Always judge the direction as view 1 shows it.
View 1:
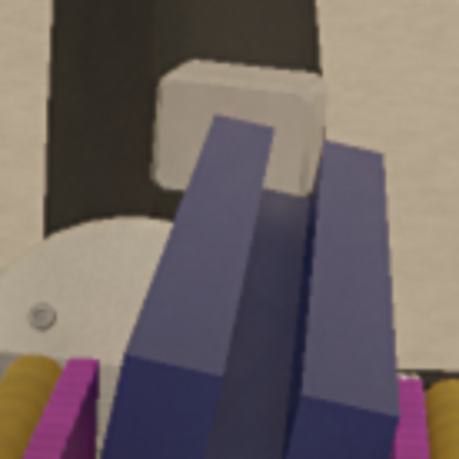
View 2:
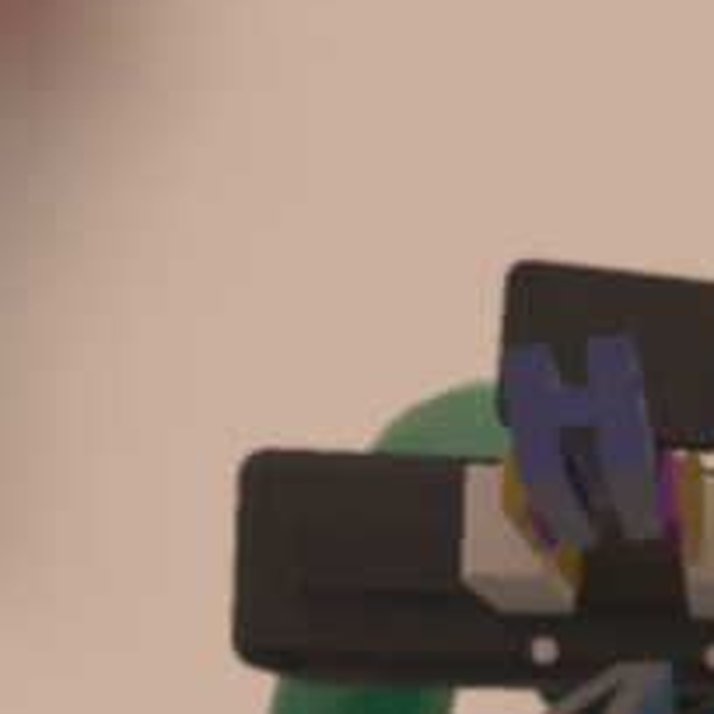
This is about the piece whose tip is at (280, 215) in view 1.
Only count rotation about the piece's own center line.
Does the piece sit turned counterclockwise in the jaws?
No
